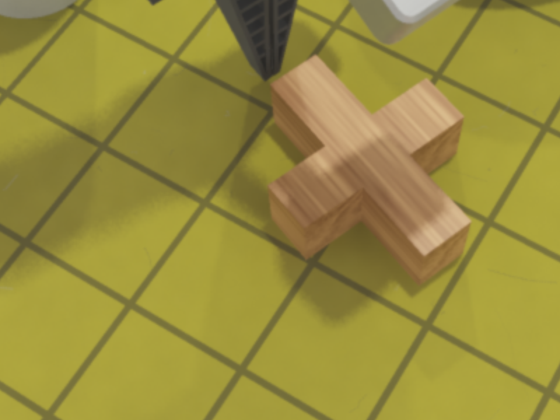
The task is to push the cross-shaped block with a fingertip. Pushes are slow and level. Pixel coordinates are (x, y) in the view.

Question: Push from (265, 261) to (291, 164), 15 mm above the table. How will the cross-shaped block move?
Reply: It slides, and turns clockwise by about 25° (seen from above).
